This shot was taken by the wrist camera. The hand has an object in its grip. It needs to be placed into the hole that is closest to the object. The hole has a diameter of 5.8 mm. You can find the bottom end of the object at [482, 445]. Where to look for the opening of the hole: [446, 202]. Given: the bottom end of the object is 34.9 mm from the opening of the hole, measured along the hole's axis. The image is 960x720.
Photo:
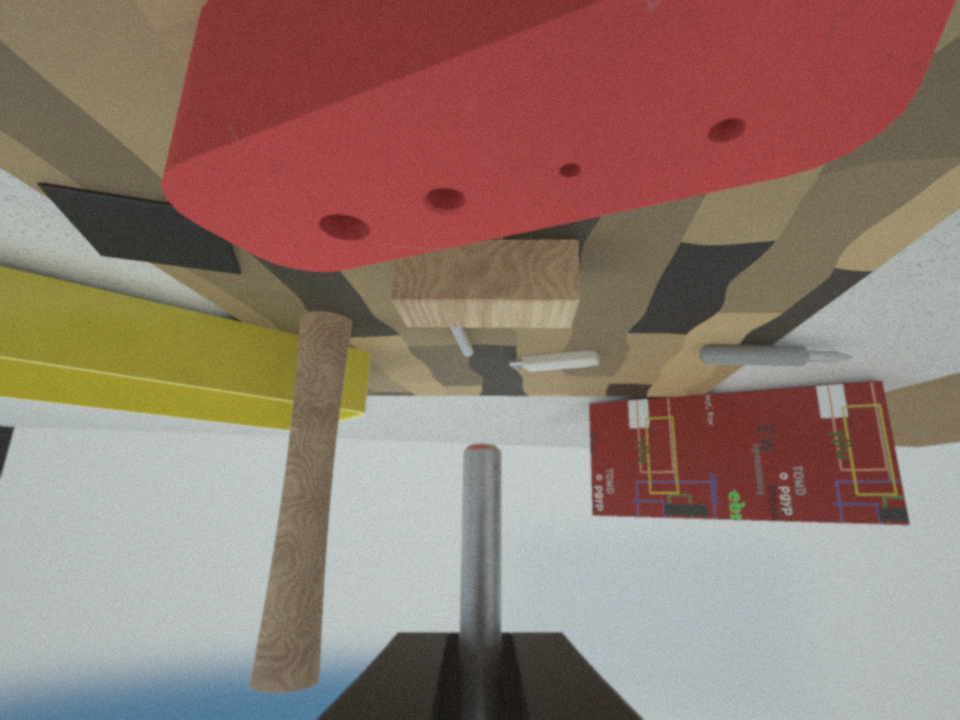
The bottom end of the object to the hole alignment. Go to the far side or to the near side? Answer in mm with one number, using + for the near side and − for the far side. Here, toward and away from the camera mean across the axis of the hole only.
-0.7
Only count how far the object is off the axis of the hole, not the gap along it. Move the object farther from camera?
Yes
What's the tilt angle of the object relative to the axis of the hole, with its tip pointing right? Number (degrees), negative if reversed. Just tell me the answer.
-0.9
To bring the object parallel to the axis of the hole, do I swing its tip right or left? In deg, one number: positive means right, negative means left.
0.9
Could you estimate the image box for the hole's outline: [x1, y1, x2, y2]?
[426, 190, 466, 213]
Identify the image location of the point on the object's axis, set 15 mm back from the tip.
[481, 573]
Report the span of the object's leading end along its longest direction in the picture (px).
26
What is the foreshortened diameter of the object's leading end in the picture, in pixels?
3
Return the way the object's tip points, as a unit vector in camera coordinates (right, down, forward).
[0.01, -0.96, 0.28]
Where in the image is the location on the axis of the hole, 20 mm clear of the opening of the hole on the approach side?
[439, 332]
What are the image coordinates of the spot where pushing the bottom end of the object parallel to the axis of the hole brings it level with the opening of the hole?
[488, 201]
